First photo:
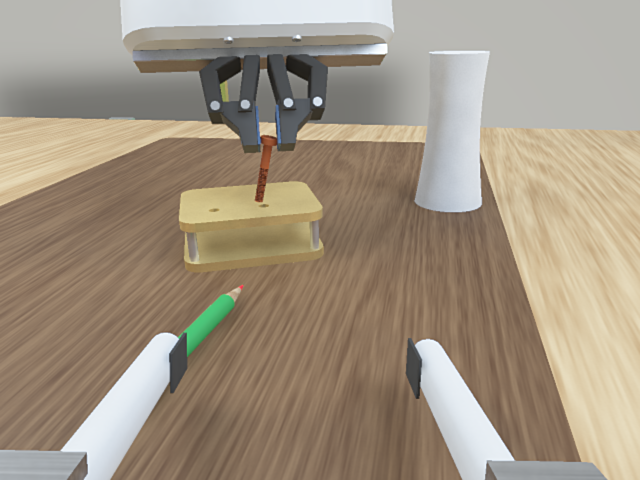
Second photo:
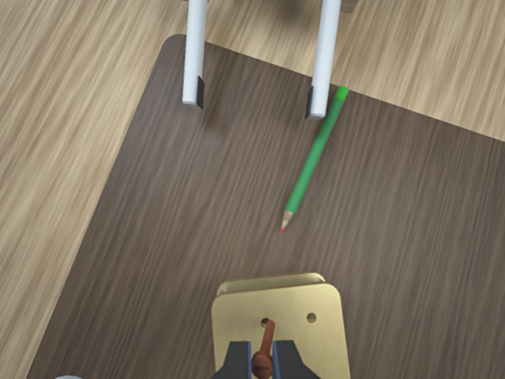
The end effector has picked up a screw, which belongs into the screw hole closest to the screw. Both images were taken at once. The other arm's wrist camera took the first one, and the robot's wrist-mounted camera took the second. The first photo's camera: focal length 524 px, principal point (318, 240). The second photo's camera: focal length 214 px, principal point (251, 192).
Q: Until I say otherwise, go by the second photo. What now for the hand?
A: Tilt the screw's back end 12 degrees right and 3 degrees away from the camera, pivoting on its tip. Move the screw 3 mm left. Then push it straight in.
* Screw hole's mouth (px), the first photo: (263, 205)
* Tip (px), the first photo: (258, 201)
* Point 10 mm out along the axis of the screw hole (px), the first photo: (262, 188)
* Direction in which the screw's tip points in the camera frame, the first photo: [-0.20, 0.91, 0.36]
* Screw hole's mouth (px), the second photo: (265, 323)
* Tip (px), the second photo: (270, 324)
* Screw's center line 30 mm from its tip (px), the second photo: (263, 358)
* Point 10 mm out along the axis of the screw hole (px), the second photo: (267, 332)
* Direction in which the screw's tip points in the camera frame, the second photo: [0.20, 0.10, 0.98]
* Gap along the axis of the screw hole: 3 mm
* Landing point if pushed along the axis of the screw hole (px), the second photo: (270, 321)
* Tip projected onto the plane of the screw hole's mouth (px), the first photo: (259, 206)
